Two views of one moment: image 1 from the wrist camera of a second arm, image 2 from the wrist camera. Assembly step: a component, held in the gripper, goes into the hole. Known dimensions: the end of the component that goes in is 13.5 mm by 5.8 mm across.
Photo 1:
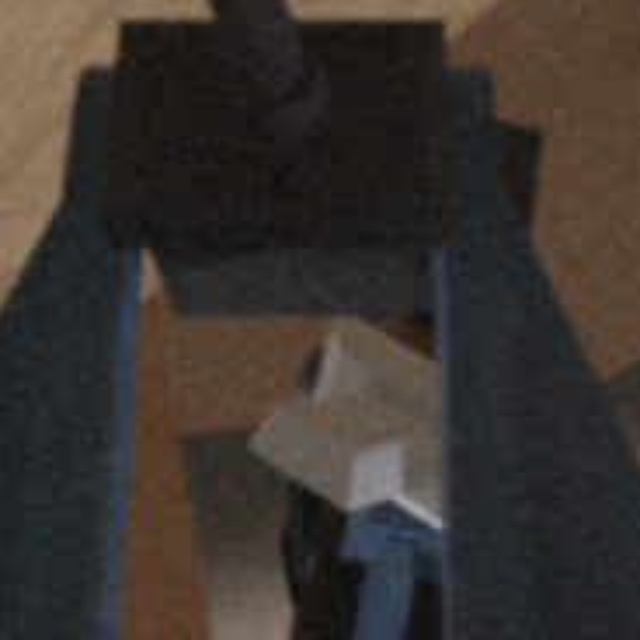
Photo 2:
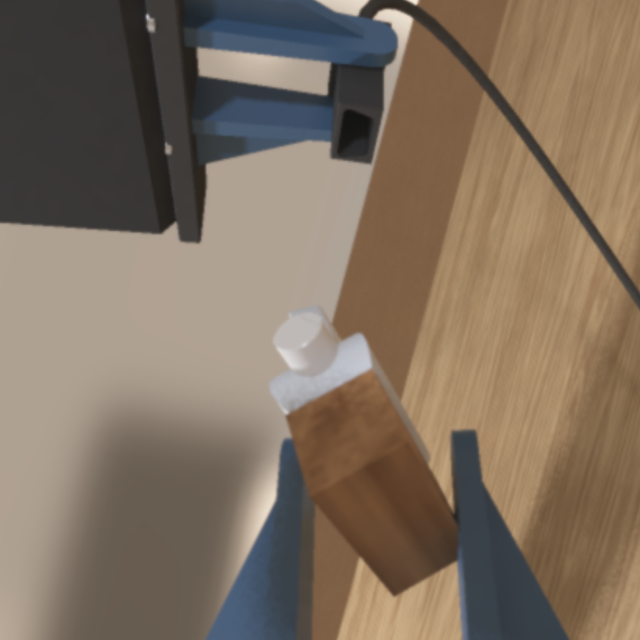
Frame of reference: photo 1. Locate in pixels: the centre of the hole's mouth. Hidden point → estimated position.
x=295, y=251
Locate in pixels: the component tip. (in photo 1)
x=305, y=452
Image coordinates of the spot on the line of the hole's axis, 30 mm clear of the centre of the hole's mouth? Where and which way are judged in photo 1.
x=307, y=344
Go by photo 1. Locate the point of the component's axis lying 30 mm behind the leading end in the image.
x=425, y=427
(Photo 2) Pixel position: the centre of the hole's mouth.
x=355, y=135
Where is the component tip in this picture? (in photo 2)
x=317, y=329
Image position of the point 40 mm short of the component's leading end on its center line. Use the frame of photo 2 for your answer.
x=381, y=482
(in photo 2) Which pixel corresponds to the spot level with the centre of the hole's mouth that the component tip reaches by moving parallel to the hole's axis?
x=329, y=133
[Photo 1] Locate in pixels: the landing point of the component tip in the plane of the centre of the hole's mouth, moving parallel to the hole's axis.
x=285, y=331
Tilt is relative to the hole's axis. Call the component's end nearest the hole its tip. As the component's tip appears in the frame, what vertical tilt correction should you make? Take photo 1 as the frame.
Tip tilted up
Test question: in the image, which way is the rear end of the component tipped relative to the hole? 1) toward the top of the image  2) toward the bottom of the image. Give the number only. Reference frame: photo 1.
1
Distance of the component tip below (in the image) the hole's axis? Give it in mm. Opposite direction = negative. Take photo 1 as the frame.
+6.0
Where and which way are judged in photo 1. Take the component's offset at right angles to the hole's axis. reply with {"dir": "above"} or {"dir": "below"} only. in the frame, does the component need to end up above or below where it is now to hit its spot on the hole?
{"dir": "above"}
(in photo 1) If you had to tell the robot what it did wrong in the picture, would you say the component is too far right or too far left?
I'd say it's too far left.
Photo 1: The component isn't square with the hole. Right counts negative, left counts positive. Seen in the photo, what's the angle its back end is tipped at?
-26.8°
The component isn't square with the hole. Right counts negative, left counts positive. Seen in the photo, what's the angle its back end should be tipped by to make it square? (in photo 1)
26.8°
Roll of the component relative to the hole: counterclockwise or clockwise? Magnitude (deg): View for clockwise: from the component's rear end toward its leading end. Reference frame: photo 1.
Counterclockwise, 28.6°
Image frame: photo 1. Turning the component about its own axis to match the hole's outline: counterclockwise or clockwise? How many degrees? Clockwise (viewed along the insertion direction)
Clockwise, 28.6°
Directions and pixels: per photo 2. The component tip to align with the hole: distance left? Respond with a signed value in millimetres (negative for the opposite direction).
-6.0
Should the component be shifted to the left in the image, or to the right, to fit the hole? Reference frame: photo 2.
It should be shifted to the right.
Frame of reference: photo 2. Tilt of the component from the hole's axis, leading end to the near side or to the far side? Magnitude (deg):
Far side, 26.5°
